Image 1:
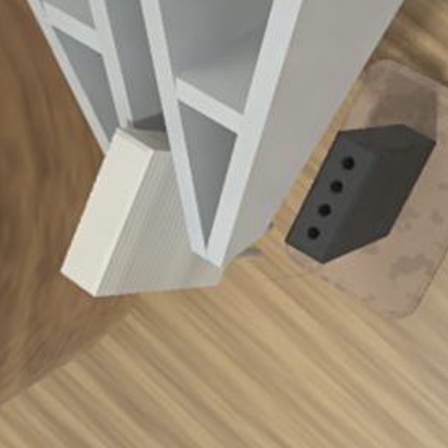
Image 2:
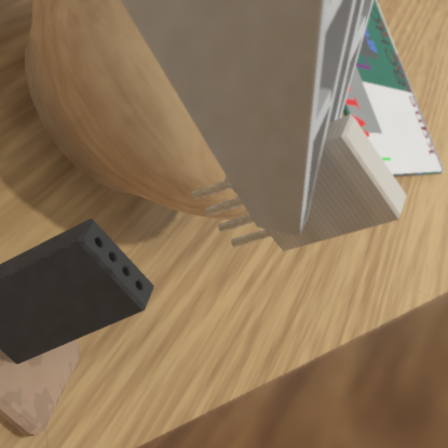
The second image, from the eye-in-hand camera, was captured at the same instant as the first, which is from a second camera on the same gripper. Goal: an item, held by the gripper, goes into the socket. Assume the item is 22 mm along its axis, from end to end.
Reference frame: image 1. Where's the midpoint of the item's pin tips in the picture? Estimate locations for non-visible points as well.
(274, 213)
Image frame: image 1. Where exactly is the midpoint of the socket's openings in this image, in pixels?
(330, 198)
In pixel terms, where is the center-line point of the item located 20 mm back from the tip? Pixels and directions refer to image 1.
(124, 213)
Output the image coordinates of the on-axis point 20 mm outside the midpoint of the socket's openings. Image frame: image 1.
(251, 220)
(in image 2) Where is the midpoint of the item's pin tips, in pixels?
(214, 220)
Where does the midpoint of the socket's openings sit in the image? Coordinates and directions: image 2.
(119, 263)
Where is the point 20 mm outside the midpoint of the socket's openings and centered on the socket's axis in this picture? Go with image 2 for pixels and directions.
(251, 202)
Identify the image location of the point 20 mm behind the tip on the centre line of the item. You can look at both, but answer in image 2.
(358, 173)
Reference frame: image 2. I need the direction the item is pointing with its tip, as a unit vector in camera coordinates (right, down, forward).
[-0.80, 0.21, 0.57]
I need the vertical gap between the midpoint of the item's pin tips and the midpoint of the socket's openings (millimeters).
15 mm
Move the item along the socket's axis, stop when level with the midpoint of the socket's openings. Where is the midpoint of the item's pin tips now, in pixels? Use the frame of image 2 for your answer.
(119, 264)
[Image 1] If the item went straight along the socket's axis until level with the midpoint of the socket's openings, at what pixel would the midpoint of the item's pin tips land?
(329, 198)
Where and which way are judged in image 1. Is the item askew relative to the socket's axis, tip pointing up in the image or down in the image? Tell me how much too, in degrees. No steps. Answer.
Down, 8 deg
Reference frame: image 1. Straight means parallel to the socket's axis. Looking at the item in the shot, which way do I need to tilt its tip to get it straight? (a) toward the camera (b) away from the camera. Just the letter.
b
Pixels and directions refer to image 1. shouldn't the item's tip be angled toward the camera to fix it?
no
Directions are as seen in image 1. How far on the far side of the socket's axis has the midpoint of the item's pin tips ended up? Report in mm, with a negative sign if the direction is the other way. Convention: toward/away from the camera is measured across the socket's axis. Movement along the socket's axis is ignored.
0
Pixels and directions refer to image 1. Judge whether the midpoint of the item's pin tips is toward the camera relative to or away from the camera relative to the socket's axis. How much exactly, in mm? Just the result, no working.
0 mm
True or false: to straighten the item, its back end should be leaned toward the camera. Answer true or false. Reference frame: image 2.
false
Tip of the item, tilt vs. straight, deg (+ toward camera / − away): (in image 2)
-11°
